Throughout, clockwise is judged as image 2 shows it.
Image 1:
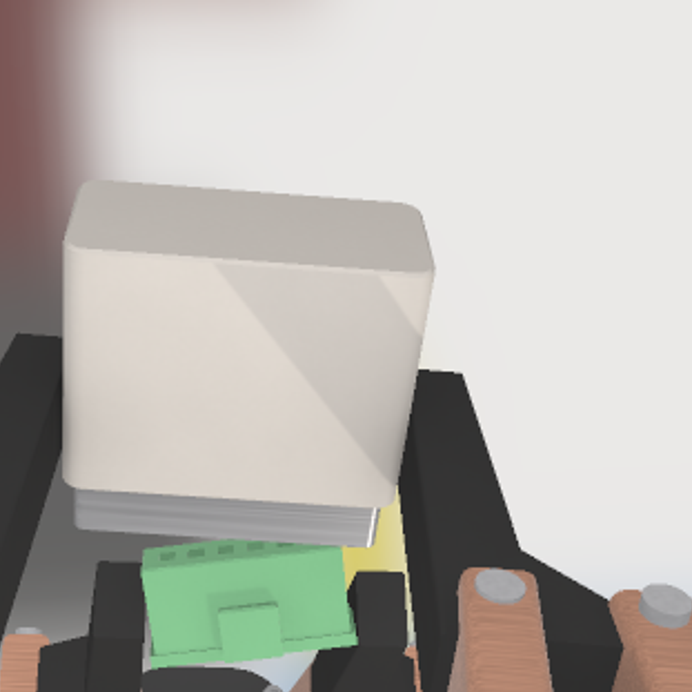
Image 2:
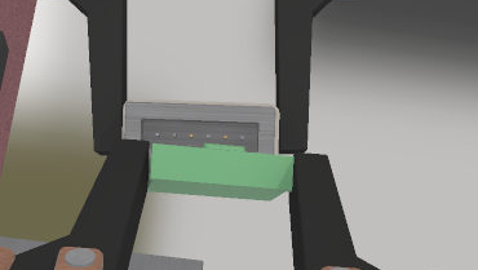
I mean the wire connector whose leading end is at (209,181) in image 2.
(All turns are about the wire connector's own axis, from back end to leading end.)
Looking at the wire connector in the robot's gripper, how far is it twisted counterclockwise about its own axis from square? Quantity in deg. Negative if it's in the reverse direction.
+2
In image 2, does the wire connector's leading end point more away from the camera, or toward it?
Away
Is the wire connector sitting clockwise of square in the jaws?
No
